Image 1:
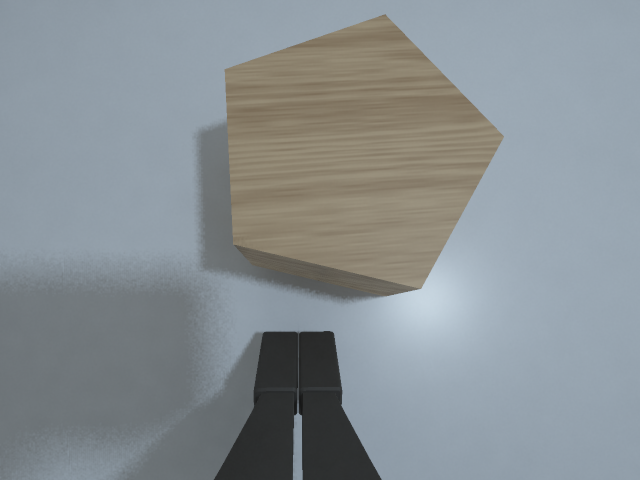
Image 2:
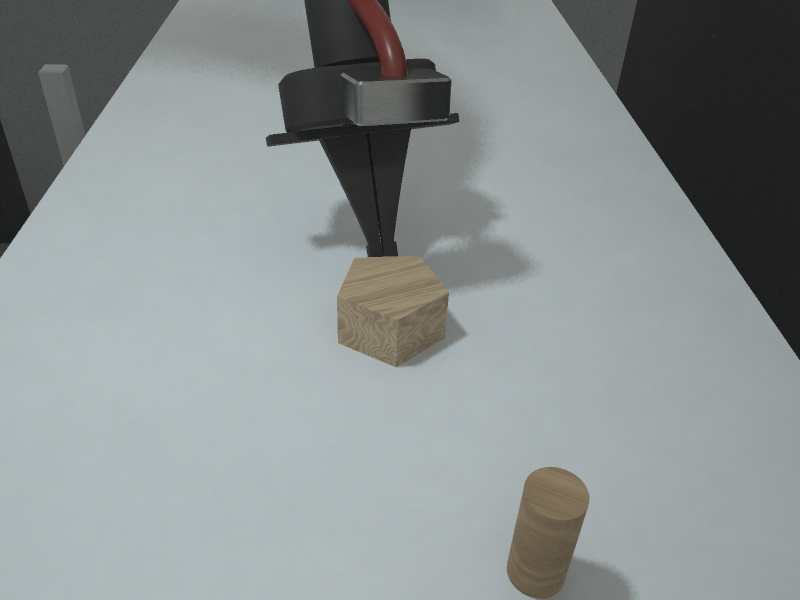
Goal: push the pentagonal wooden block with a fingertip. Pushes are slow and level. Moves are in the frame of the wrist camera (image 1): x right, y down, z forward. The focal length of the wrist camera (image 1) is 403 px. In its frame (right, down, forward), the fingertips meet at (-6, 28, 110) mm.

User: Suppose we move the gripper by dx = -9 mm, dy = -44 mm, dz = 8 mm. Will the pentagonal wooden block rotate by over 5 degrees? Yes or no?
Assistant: Yes

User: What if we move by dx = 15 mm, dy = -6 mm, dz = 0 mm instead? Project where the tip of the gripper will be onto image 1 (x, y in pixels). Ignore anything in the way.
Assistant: (353, 321)
